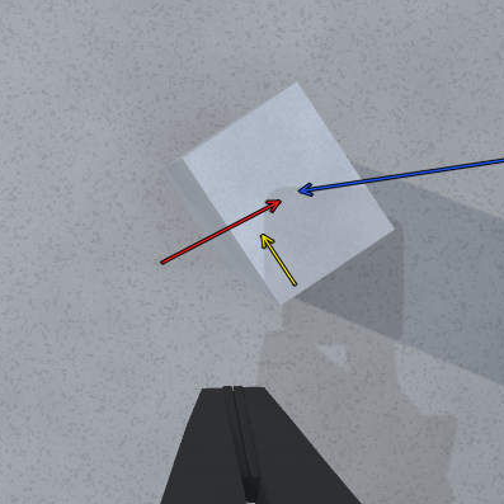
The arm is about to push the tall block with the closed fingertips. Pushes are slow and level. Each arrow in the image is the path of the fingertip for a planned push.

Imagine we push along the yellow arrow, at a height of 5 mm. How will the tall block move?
It slides along with almost no turn.
